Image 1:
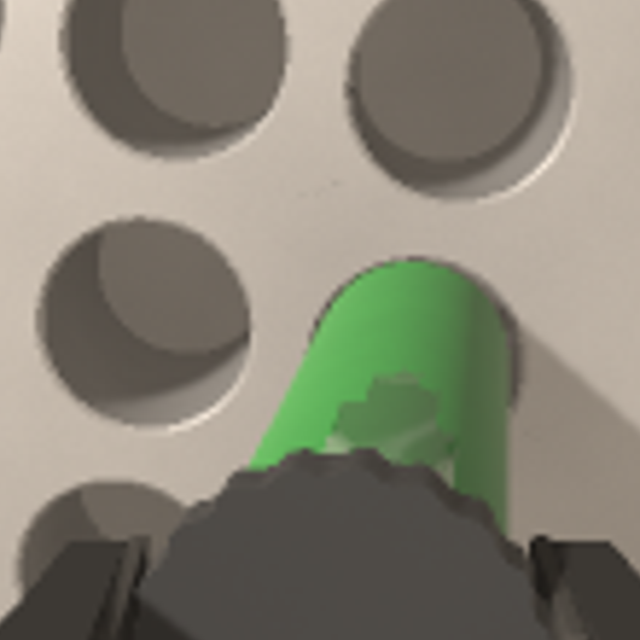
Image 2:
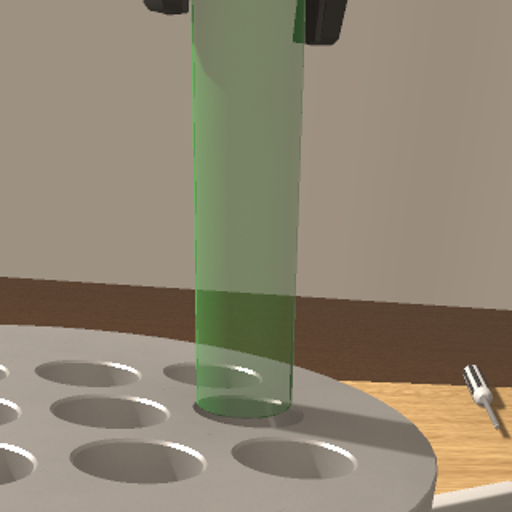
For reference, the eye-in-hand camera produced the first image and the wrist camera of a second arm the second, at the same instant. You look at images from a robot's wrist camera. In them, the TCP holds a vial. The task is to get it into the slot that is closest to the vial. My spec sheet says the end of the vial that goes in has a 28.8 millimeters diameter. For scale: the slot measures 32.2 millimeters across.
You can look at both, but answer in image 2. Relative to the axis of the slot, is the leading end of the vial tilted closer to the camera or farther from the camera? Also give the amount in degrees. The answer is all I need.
farther, 2°

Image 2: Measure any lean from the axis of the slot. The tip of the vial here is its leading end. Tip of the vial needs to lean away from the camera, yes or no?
No
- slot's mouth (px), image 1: (416, 367)
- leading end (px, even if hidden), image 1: (412, 355)
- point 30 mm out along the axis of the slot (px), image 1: (420, 421)
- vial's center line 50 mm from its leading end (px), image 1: (389, 451)
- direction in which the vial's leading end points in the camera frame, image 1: [0.11, -0.31, 0.95]
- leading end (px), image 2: (244, 405)
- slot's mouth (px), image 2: (249, 410)
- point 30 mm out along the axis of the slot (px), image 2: (257, 309)
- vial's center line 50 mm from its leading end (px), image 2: (246, 231)
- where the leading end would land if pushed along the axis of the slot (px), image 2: (244, 408)
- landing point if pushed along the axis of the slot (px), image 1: (412, 353)

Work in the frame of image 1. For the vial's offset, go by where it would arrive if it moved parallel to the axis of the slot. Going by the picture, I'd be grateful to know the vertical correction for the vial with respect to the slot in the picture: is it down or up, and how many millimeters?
Down, 2.1 mm

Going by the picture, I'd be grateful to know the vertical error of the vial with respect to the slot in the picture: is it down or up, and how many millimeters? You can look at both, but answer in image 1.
Up, 2.1 mm
